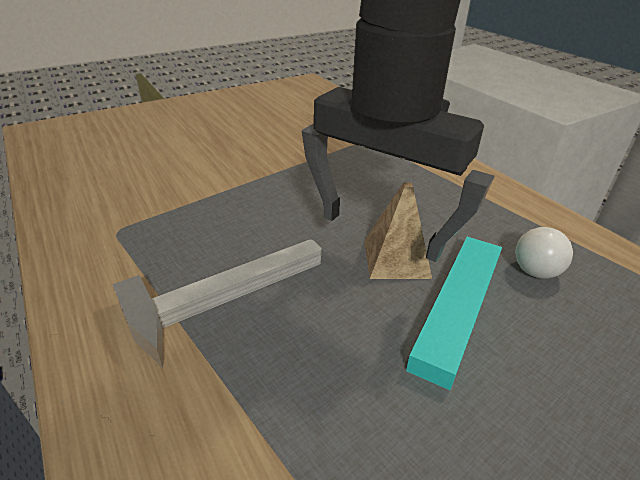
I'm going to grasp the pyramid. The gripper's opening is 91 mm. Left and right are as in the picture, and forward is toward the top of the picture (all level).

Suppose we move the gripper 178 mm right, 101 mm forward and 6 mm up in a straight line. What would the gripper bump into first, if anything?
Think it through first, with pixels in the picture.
Path of the gripper's tip: [379, 235] to [539, 174]
Height above the table: 51 mm to 58 mm
Nothing is in the way.
Answer: Nothing
